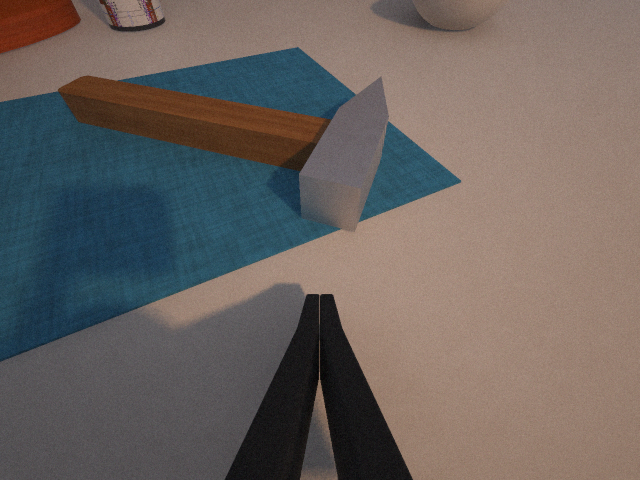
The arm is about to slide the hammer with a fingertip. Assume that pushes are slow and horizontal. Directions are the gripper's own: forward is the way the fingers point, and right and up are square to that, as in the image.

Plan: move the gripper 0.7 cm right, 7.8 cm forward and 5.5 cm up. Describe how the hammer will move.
It slides along with almost no turn.
